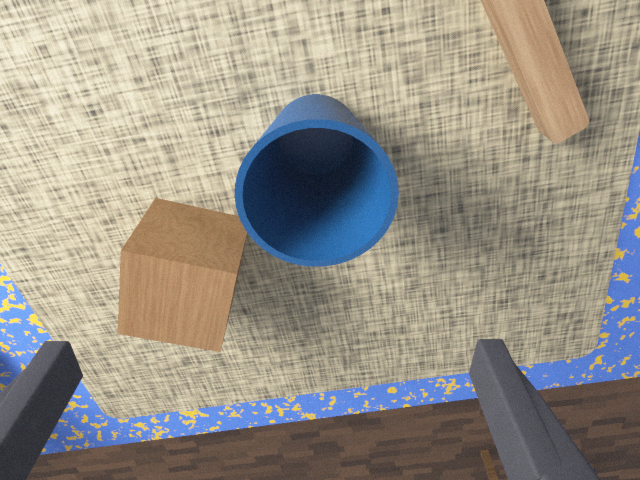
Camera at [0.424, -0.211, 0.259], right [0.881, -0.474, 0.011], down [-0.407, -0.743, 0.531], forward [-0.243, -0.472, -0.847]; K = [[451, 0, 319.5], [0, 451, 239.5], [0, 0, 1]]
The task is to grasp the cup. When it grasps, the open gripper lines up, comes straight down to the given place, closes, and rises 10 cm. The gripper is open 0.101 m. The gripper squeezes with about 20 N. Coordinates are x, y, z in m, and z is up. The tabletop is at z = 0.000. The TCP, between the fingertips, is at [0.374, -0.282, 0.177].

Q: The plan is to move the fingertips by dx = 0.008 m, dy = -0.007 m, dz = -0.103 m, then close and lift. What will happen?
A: It's held firmly, and lifts cleanly.

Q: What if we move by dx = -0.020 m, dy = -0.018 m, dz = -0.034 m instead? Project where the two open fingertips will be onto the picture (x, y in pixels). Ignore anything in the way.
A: [115, 337] and [404, 335]

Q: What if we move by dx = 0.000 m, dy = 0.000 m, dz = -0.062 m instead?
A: [151, 233] and [423, 232]
